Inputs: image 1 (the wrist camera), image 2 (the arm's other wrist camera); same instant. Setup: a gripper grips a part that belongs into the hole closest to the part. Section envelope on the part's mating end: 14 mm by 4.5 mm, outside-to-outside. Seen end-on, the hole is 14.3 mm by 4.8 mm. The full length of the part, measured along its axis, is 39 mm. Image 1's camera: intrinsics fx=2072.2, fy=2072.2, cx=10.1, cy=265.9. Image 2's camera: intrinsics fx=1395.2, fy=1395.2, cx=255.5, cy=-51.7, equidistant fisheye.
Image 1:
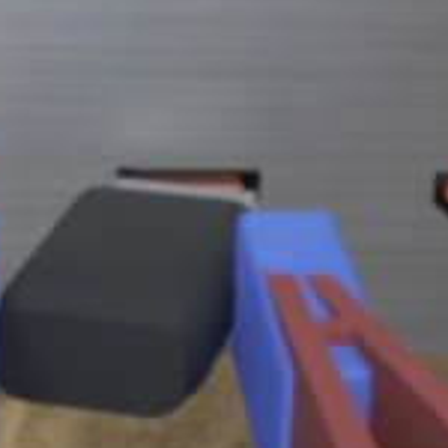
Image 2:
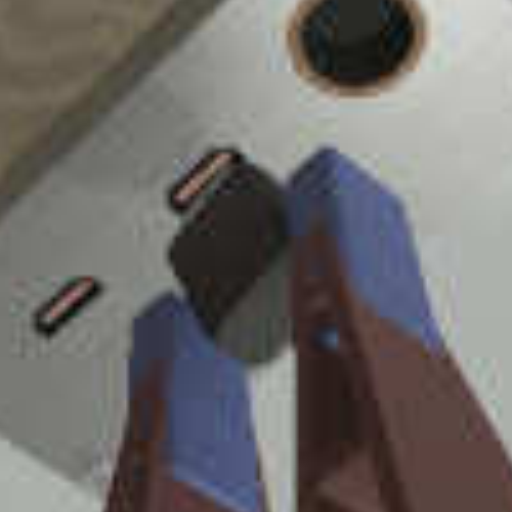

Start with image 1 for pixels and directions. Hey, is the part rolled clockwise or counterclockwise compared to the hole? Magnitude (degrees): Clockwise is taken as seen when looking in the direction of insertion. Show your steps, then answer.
Across its leading end, its midline runs from [119, 198] to [255, 212]
Matched to the hole, that would run from [119, 197] to [255, 213]
So it's rolled about 1° counterclockwise
=> 1 degree counterclockwise
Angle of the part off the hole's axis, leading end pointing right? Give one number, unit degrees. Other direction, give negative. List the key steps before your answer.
Leading end at [187, 205]
30 mm back along its center line: [111, 323]
If it were straight, that would be at [215, 323]
The difference has a component of 100.9 px left
At about 11.42 px/mm, that's 100.9 / 11.42 = 8.8 mm
Its tail end leans asin(8.8 / 30) = 17° that way, so its leading end points right
=> +17
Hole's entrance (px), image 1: [187, 193]
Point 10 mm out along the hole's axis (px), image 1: [196, 227]
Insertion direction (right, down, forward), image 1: [0.00, -0.37, 0.93]
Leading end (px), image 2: [210, 202]
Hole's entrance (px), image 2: [203, 179]
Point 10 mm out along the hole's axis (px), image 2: [204, 217]
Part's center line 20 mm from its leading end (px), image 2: [242, 251]
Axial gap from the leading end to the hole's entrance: 5.9 mm
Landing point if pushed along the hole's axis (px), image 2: [209, 180]
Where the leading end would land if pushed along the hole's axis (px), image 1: [182, 185]
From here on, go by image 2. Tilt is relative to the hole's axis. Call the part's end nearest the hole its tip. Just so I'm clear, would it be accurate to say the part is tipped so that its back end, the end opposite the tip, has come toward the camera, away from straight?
Yes
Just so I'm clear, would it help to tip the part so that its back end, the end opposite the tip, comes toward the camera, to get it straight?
No
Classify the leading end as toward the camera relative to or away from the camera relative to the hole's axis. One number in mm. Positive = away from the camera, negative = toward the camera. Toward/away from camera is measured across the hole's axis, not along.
+0.2
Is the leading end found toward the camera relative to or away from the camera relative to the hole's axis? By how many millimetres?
0.2 mm away
